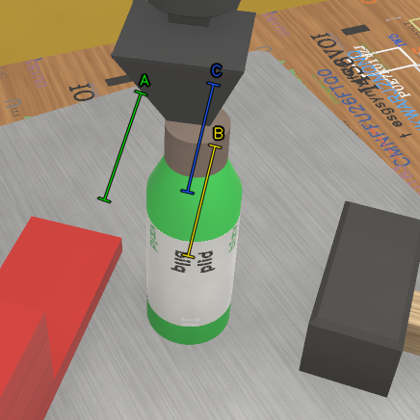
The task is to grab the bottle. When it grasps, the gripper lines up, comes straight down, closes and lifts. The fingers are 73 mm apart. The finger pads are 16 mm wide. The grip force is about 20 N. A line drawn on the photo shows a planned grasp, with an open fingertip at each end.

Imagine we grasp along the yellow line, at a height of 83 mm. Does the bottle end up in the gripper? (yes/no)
yes
